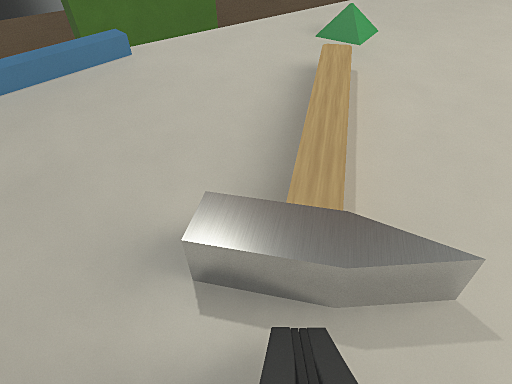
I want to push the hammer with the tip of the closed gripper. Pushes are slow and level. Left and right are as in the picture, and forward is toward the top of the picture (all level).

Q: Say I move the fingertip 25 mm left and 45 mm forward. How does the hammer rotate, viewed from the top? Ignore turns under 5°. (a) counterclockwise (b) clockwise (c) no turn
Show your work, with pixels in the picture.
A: The push goes from (298, 342) to (230, 234).
In the picture, it goes mostly up.
The center of mass is at (303, 229). Projected to the push's height, it's at (303, 224).
The push's line passes left of the center of mass.
Pushing up, left of the center of mass, turns it clockwise.
Answer: b

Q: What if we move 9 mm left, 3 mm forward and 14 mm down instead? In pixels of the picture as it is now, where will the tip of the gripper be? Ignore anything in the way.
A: (270, 352)
